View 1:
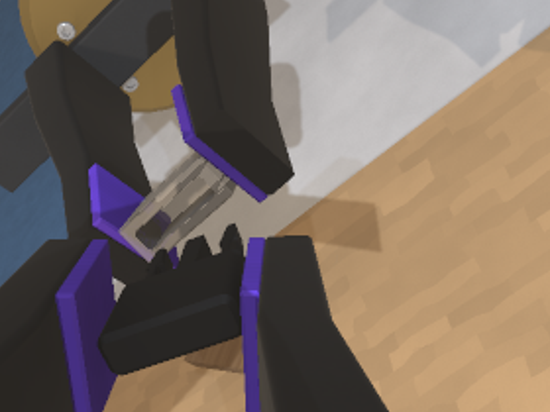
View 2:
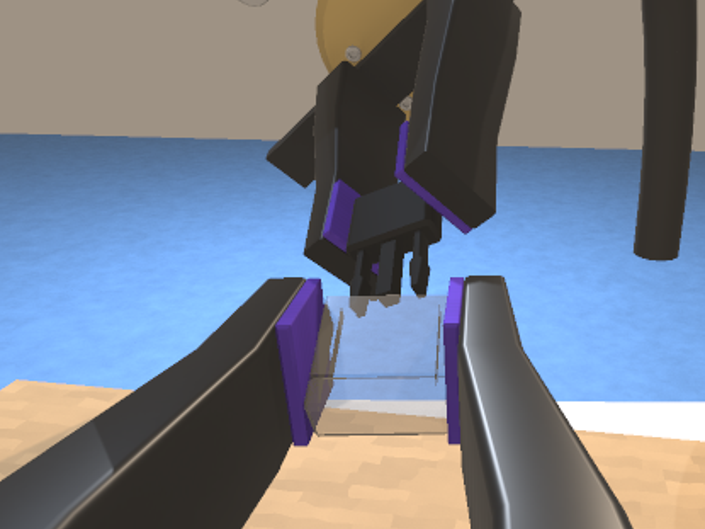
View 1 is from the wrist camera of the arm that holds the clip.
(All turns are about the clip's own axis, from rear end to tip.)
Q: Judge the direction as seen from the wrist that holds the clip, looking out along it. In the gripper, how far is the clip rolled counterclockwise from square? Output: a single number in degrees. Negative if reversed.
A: +19
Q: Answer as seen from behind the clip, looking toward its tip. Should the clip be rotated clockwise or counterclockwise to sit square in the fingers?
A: clockwise
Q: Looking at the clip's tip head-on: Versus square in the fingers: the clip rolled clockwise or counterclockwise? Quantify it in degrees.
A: 19° clockwise
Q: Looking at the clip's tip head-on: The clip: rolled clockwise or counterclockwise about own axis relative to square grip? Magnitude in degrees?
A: 19° clockwise
